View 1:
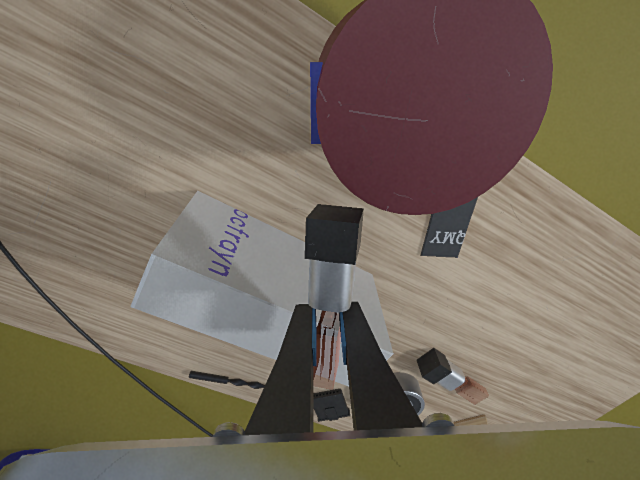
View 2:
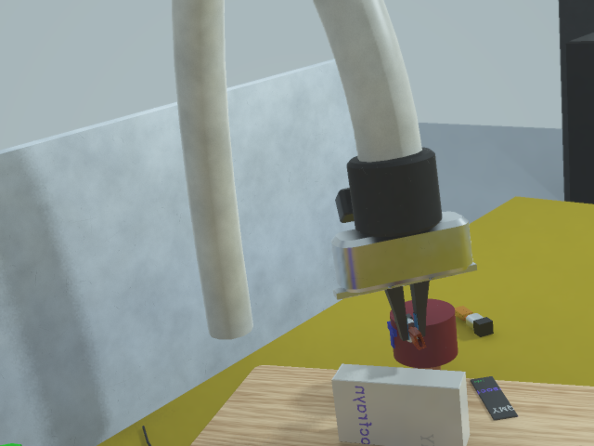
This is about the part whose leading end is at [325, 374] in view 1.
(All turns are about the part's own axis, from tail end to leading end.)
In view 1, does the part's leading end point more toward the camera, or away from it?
away
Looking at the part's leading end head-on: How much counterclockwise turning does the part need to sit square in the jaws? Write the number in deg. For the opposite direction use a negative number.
-12
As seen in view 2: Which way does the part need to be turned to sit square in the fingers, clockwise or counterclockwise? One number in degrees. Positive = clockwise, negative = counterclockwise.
12
